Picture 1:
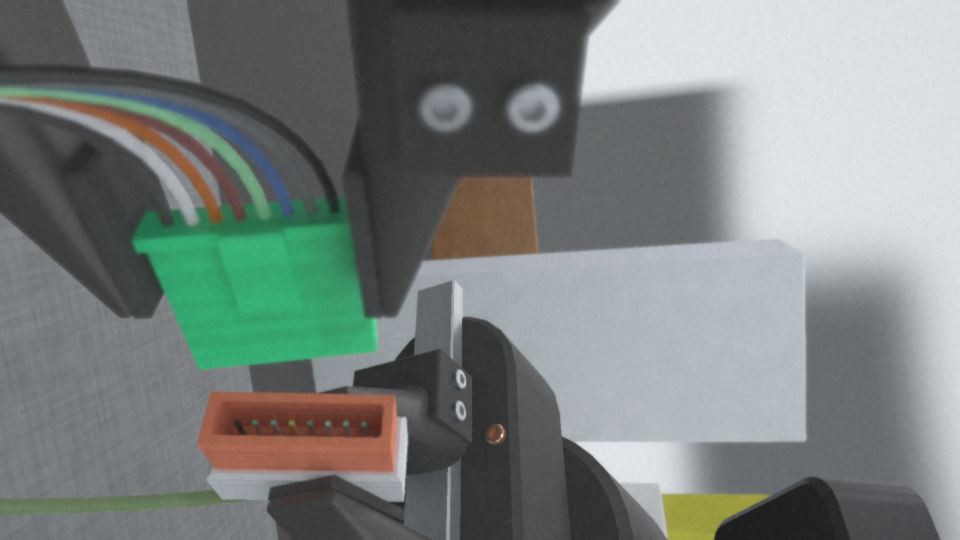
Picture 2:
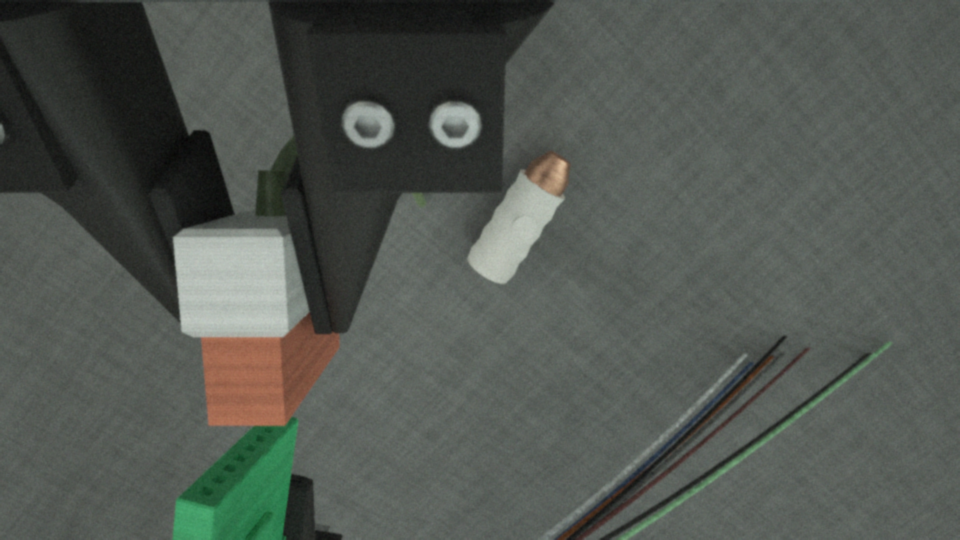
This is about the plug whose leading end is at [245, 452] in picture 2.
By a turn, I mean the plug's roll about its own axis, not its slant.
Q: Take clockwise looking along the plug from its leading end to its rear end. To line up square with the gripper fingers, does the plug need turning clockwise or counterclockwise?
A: counterclockwise

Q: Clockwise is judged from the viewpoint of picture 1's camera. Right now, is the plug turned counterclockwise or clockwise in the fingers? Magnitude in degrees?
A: 7.8° counterclockwise

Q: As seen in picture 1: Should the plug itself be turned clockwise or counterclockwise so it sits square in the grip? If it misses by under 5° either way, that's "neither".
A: clockwise
